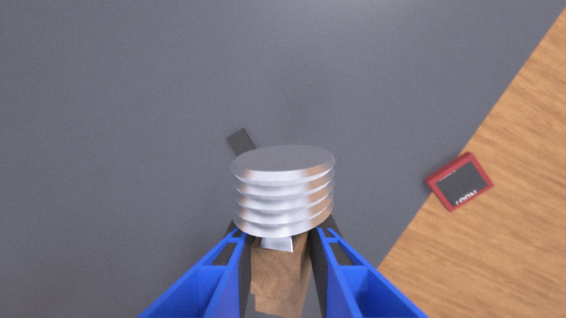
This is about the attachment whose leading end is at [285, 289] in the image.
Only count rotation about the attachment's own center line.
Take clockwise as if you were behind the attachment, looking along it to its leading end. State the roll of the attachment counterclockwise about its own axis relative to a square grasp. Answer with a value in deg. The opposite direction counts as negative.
-15.1
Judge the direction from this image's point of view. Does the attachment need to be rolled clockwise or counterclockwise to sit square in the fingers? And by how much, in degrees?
Counterclockwise, 15.1°
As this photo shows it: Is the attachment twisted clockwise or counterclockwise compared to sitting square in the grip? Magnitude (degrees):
Clockwise, 15.1°
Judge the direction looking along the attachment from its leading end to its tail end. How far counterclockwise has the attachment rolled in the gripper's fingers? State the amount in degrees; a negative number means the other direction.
15.1
